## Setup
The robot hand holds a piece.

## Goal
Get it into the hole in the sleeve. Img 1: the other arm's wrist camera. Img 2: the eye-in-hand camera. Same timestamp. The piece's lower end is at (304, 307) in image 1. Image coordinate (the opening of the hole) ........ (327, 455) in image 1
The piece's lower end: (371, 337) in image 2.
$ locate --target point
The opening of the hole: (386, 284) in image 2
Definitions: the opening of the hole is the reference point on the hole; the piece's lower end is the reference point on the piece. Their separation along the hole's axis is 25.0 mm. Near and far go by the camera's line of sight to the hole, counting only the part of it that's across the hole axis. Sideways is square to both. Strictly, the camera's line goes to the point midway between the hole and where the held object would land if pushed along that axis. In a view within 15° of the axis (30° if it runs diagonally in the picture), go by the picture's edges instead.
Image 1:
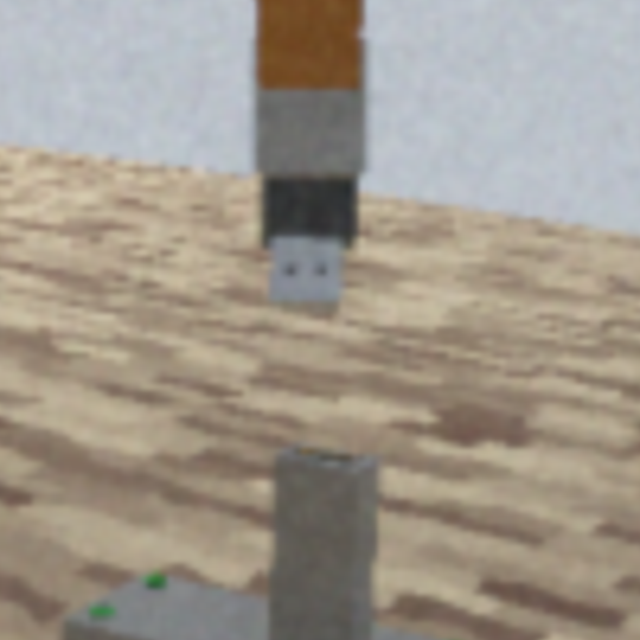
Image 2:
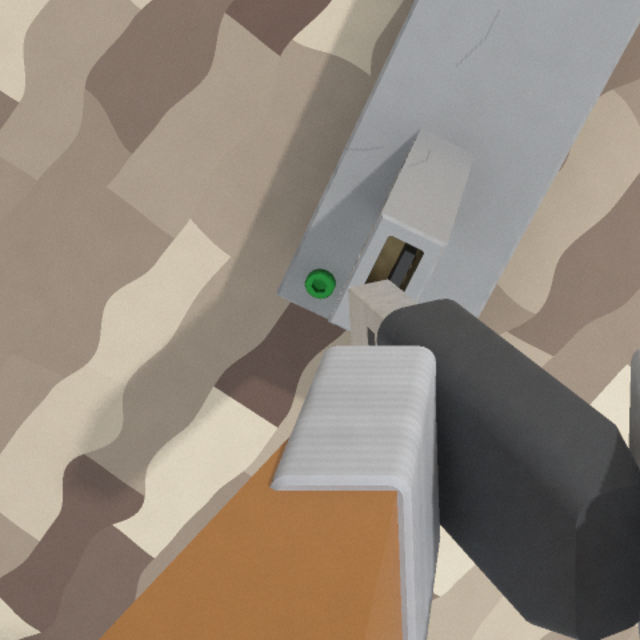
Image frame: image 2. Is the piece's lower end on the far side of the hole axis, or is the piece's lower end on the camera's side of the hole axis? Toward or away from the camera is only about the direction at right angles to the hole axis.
camera's side

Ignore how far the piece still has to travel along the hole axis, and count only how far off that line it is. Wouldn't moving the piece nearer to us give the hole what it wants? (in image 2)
No

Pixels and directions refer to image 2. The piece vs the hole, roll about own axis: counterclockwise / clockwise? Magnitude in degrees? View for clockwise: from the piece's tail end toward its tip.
27° counterclockwise

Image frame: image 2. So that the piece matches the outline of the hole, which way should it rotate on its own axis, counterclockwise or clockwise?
clockwise

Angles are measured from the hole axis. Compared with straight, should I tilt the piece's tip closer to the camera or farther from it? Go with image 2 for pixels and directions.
Closer to the camera.

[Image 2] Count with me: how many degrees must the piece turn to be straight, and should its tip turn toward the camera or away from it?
14 degrees, toward the camera.

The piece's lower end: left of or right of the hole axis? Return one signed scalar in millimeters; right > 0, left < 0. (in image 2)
0.6

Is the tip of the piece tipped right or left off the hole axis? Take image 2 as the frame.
left
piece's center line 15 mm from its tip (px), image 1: (307, 226)
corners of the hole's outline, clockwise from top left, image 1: (289, 453), (302, 446), (366, 458), (353, 465)
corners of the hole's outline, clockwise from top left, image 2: (389, 234), (425, 251), (383, 333), (347, 316)
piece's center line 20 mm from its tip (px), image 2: (459, 420)
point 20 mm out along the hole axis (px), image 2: (356, 359)
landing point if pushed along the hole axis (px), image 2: (406, 246)
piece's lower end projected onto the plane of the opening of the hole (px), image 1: (298, 450)

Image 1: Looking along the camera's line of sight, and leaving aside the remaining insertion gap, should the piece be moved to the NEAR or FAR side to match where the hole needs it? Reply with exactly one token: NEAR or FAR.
NEAR
